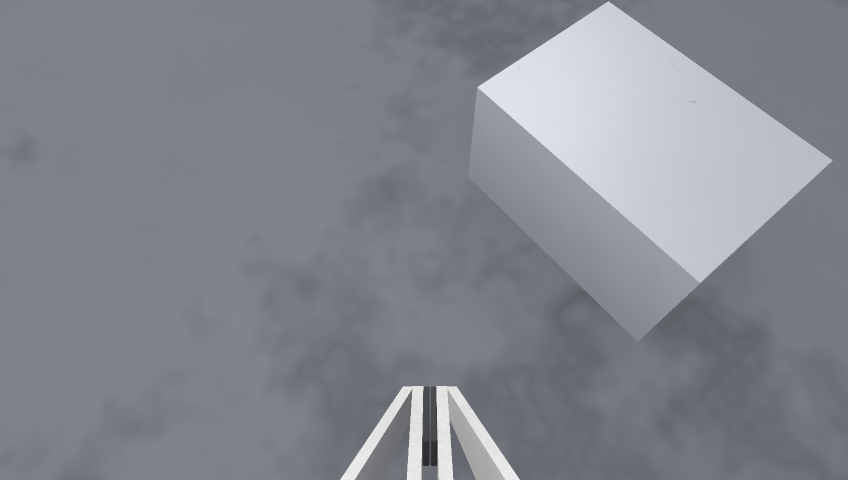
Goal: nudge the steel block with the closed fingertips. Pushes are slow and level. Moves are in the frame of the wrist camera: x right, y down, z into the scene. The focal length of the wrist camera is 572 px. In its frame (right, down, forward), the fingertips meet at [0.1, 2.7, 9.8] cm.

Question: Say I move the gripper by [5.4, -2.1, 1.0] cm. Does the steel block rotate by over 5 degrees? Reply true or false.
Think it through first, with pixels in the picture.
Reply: The push goes from [429, 398] to [715, 274].
In the picture, it goes mostly right.
The center of mass is at [622, 169]. Projected to the push's height, it's at [609, 196].
The push's line passes below the center of mass.
Pushing right, below the center of mass, turns it counterclockwise.
Answer: true
